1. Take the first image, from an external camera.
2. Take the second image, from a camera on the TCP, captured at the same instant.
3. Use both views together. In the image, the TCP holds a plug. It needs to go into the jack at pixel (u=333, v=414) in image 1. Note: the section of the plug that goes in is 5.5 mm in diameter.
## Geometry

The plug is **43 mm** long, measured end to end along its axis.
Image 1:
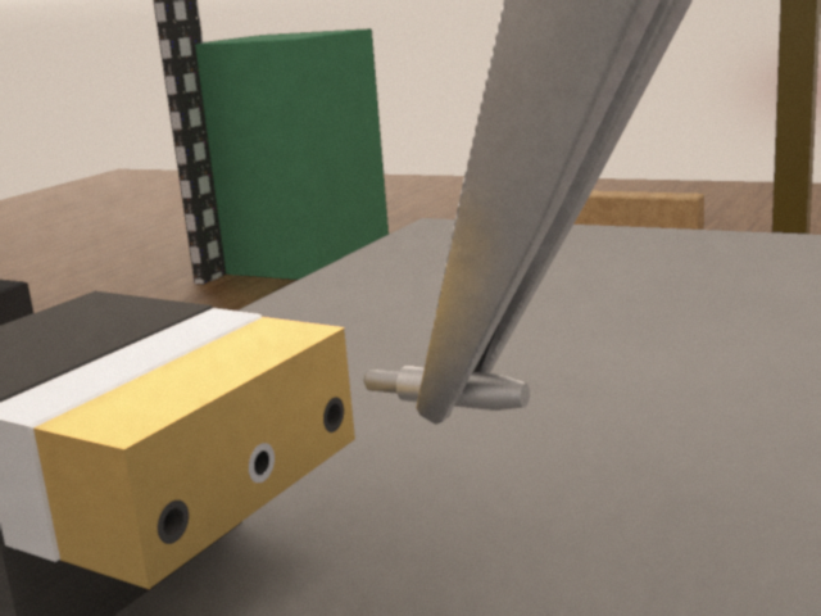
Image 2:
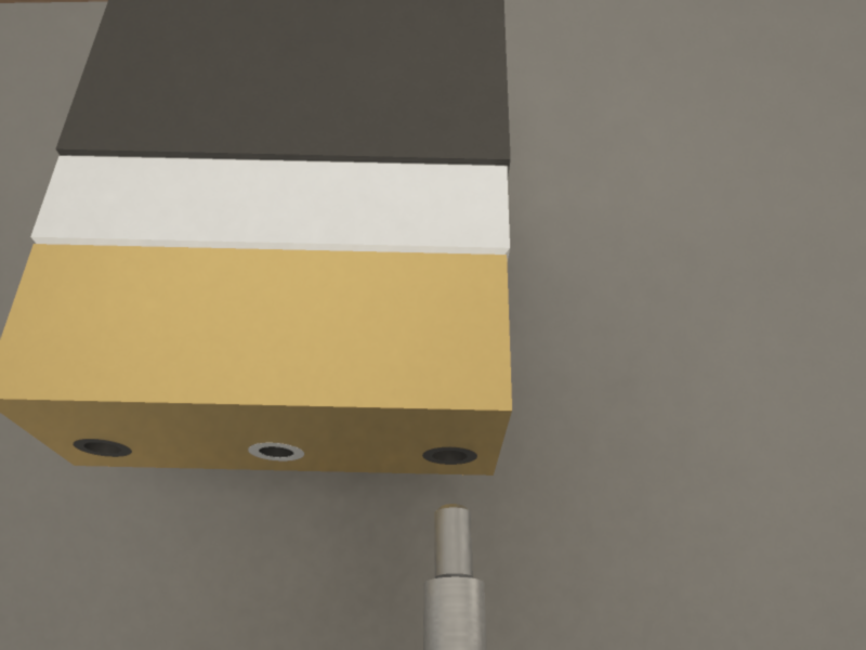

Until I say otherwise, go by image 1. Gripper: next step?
Tilt the plug's back end 3 degrees down in the image, pivoting on its tip. Shift the plug 10.4 mm down in the image and 5.1 mm farther from the camera. Then guide it straight in.
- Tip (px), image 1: (367, 379)
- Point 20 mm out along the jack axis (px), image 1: (398, 426)
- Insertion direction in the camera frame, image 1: [-0.86, -0.10, 0.51]
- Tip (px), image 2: (452, 507)
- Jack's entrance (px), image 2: (449, 455)
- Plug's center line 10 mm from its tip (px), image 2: (453, 576)
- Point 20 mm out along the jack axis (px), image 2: (448, 576)
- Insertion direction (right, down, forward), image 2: [0.02, -0.88, 0.48]
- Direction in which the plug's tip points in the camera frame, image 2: [0.00, -0.86, 0.52]
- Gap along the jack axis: 11.9 mm
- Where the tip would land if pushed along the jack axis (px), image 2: (453, 432)
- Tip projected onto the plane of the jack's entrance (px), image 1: (329, 373)
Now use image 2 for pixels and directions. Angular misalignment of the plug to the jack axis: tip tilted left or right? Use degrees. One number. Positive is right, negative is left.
-1
